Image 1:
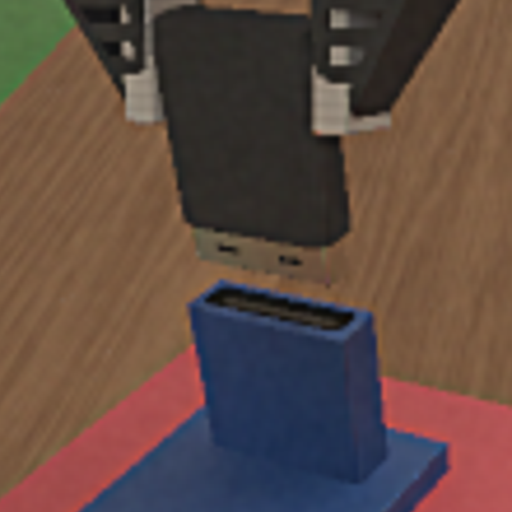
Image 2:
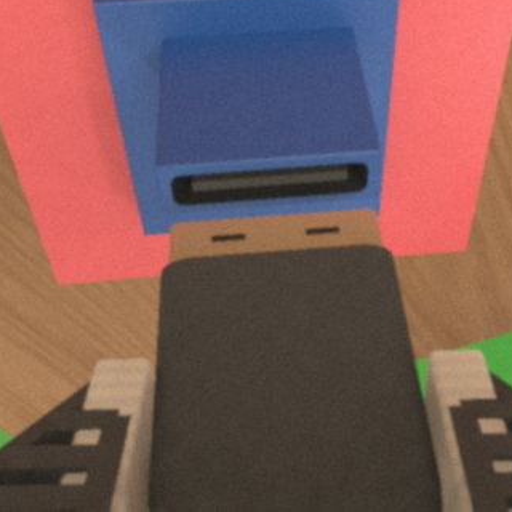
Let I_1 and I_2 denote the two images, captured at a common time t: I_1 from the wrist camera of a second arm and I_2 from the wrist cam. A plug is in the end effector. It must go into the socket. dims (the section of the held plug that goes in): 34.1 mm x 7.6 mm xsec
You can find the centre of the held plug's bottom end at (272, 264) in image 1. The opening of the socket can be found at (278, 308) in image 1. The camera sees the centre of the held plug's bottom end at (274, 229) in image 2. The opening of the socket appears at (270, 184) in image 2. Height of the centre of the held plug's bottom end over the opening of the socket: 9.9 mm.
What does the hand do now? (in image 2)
It's lined up and straight, so guide it straight in.

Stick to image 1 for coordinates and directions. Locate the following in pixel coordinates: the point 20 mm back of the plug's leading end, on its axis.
(258, 171)

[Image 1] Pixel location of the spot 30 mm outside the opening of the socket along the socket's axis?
(258, 171)

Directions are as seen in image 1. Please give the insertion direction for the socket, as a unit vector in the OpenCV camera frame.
[0.10, 0.80, 0.60]

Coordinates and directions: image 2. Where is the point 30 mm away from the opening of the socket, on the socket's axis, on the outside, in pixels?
(284, 338)

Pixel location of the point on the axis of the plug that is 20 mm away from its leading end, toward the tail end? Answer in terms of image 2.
(283, 337)

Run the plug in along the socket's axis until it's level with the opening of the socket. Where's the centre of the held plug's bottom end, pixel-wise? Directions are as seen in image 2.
(270, 184)

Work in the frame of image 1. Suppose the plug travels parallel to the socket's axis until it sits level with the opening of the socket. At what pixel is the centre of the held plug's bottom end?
(278, 308)
